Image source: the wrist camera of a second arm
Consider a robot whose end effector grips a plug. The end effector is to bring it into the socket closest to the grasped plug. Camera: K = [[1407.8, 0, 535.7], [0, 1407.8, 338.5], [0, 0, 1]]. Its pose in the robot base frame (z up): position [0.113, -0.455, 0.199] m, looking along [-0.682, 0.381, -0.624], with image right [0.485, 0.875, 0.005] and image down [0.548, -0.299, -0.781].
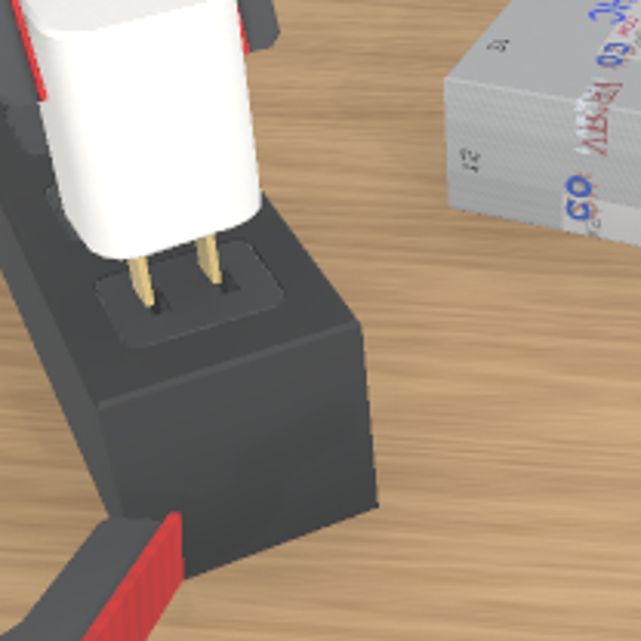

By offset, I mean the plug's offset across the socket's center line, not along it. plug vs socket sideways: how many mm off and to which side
2 mm, left

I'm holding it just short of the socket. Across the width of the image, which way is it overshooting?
To the left.

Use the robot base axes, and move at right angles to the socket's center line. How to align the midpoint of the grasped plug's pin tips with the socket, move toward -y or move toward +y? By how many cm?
+y, 0.2 cm

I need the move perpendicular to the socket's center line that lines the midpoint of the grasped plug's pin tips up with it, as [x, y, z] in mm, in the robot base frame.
[1.9, 1.6, 0.0]

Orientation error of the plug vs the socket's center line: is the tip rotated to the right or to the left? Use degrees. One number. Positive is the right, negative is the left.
-1

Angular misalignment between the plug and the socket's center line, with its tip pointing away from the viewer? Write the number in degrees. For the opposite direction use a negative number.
+2

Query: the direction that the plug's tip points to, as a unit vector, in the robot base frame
[-0.03, 0.00, -1.00]

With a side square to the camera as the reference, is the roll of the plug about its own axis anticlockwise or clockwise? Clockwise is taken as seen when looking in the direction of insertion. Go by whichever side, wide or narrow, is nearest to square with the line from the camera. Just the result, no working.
anticlockwise

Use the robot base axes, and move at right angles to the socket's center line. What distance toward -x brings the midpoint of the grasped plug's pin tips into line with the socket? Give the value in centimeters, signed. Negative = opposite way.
-0.2
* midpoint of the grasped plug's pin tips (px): (177, 286)
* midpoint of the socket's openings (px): (190, 290)
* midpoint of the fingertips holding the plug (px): (144, 76)
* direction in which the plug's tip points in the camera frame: [-0.02, 0.76, 0.65]

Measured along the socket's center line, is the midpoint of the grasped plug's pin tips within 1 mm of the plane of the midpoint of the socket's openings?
yes
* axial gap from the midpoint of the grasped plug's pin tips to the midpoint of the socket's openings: 0.0 cm
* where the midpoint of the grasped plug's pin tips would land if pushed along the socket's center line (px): (178, 287)
